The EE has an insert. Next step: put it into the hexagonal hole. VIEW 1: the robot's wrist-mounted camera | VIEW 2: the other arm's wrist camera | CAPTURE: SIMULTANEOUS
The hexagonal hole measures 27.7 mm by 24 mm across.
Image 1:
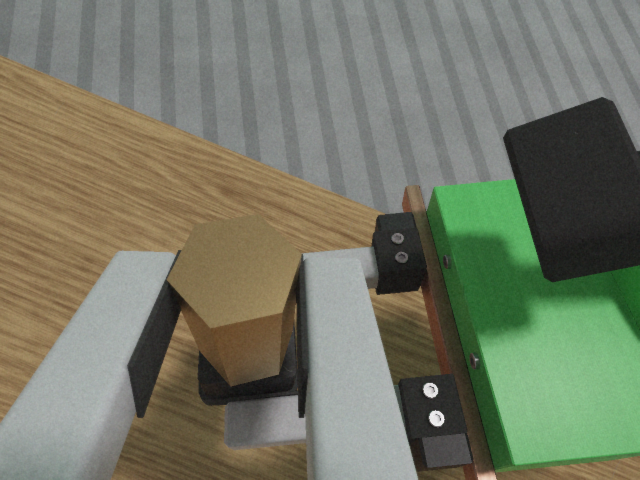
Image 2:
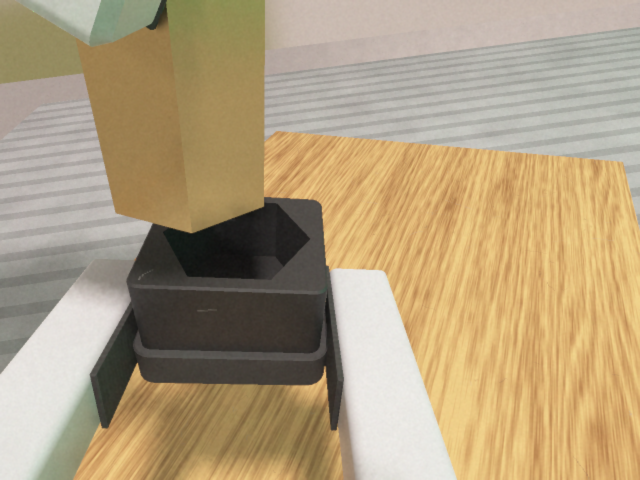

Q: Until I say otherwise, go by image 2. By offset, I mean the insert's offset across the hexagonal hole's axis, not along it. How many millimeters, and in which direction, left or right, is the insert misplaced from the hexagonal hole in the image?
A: 7.3 mm, left

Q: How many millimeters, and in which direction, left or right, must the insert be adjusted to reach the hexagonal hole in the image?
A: 7.3 mm, right

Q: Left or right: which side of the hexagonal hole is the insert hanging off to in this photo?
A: left

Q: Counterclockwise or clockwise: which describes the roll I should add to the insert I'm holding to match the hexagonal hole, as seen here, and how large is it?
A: Counterclockwise, 19.7°.

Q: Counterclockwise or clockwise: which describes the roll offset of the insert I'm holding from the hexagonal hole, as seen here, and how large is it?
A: Clockwise, 19.7°.

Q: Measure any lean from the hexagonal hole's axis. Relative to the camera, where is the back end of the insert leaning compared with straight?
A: Away from the camera

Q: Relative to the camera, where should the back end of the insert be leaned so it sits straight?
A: Toward the camera

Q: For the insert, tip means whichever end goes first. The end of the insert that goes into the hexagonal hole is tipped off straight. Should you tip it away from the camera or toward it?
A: away
